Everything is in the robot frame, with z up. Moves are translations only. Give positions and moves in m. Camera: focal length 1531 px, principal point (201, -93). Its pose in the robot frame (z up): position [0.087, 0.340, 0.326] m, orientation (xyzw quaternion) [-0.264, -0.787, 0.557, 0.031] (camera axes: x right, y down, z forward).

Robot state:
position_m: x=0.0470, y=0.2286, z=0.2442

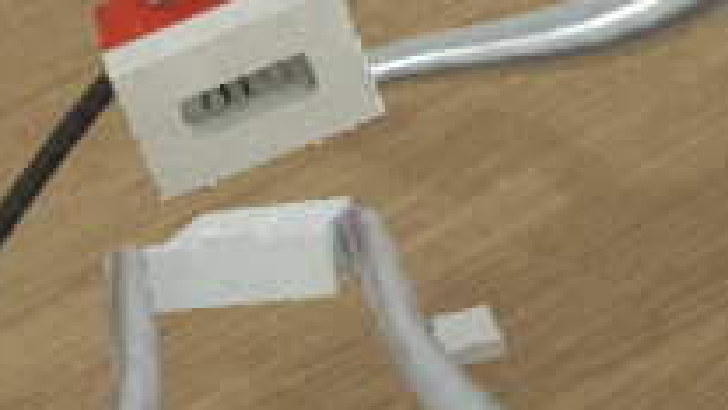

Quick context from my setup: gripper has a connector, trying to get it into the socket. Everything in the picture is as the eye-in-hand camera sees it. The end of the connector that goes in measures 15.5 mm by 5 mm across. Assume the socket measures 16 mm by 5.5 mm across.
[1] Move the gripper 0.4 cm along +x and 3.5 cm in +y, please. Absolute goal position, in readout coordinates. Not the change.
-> x=0.0510, y=0.2636, z=0.2442

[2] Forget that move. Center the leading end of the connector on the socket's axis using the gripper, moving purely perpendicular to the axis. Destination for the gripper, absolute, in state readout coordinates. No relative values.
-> x=0.0448, y=0.2293, z=0.2442
